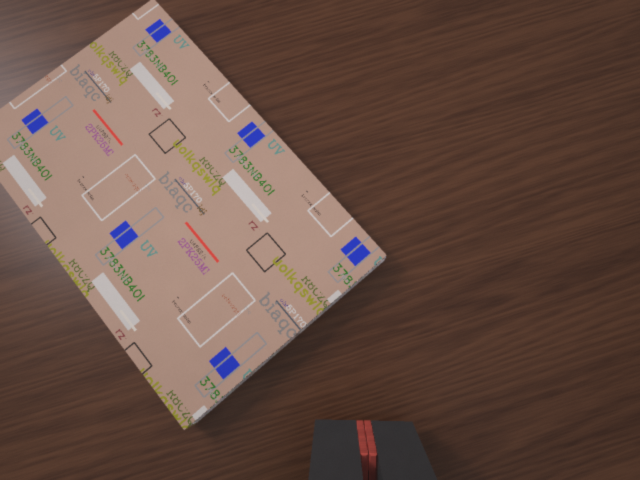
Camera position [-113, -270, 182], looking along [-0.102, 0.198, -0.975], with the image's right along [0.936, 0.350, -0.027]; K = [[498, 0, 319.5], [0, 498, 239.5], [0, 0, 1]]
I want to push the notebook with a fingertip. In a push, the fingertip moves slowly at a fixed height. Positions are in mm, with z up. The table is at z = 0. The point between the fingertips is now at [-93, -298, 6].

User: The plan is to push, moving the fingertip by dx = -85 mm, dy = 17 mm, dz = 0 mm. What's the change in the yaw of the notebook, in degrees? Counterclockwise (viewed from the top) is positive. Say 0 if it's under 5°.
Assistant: -25
